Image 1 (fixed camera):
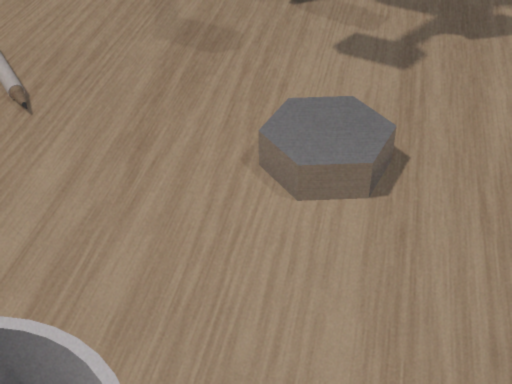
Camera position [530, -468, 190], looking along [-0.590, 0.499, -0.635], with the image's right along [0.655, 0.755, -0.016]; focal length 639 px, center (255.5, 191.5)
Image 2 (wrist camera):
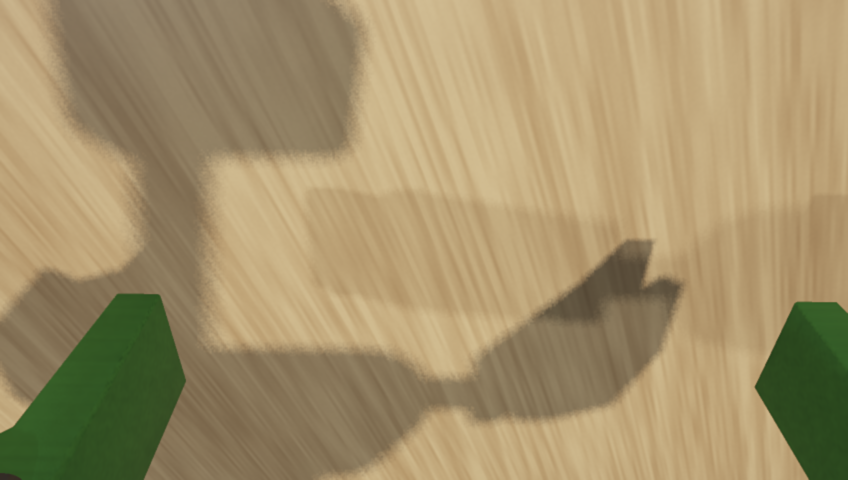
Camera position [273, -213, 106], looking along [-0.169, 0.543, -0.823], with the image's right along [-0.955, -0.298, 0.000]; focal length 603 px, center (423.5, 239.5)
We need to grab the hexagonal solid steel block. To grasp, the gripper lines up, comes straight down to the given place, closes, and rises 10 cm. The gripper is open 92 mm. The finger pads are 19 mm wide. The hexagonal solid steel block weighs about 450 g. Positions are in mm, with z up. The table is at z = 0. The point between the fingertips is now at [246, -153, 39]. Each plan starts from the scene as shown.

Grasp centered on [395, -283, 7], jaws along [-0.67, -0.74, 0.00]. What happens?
A finger catches its edge, and pushes it aside.

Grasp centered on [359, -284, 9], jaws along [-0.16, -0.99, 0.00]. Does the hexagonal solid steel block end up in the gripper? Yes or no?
Yes
